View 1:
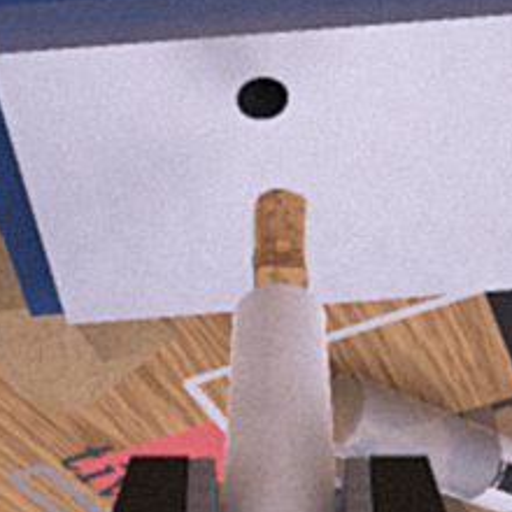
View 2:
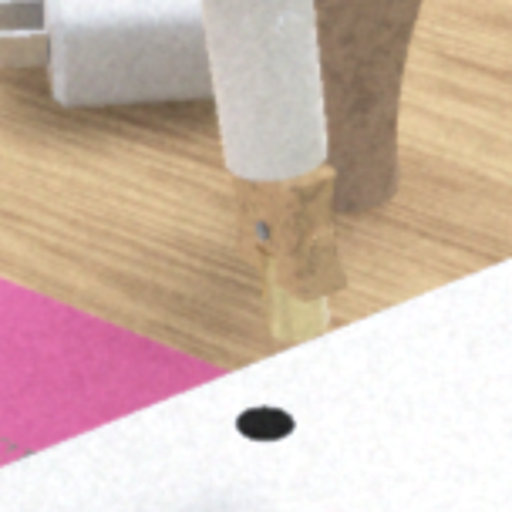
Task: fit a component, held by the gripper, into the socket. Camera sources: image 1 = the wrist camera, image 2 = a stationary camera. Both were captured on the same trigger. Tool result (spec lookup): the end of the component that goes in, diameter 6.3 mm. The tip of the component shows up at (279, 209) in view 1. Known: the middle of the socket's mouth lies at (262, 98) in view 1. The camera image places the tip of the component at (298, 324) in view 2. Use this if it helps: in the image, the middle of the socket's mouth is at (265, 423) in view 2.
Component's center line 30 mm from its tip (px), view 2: (264, 60)
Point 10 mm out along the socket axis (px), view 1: (268, 155)

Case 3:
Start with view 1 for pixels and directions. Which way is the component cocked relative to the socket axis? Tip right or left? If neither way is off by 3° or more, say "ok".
Right

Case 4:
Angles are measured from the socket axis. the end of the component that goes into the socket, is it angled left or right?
right

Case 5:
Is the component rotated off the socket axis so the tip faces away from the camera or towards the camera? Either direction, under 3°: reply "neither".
Away

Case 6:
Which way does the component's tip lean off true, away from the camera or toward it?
Away
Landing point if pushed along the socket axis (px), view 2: (293, 440)
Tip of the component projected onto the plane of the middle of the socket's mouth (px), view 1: (270, 123)

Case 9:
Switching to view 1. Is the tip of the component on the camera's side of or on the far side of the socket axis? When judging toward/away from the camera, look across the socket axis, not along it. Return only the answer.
Far side

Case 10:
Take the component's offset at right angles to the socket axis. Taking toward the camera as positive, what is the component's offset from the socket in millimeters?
-4.0 mm
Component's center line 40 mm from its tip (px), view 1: (279, 461)
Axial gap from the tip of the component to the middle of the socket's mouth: 14.9 mm
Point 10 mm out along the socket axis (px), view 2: (267, 347)
